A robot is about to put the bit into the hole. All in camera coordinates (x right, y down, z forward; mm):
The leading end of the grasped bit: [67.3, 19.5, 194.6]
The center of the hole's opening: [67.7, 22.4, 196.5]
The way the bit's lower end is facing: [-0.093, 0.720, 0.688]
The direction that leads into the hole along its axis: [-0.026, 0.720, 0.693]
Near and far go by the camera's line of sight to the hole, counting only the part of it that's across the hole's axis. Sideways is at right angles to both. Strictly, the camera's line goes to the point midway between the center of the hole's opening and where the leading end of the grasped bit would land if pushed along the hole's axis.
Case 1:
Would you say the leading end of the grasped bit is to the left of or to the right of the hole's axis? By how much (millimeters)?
Left, 0.8 mm

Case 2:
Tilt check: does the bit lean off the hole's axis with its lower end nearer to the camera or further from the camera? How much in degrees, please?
Nearer, 2°

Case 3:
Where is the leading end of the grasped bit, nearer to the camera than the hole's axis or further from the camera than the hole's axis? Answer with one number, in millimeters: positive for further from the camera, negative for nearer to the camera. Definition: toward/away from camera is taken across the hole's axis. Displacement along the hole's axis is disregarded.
0.3

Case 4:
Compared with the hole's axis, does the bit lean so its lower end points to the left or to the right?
Left
